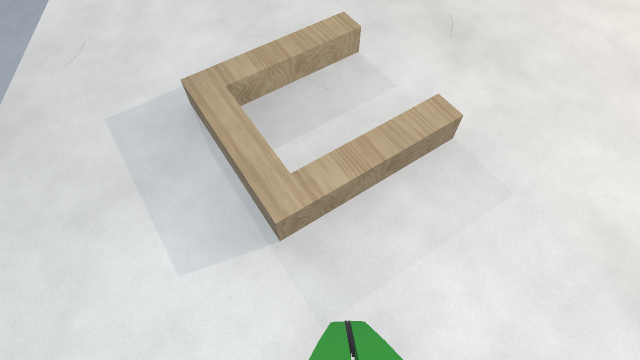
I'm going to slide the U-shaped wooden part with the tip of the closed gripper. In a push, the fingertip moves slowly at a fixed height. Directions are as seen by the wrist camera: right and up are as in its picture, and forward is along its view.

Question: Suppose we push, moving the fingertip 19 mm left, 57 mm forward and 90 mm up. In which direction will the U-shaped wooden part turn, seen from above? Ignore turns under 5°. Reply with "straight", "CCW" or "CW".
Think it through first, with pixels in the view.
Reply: The push goes from [347, 325] to [304, 115].
In the view, it goes mostly up.
The center of mass is at [299, 117]. Projected to the push's height, it's at [299, 111].
The push's line passes through the center of mass.
Pushing up, through the center of mass, slides it with almost no turn.
Answer: straight
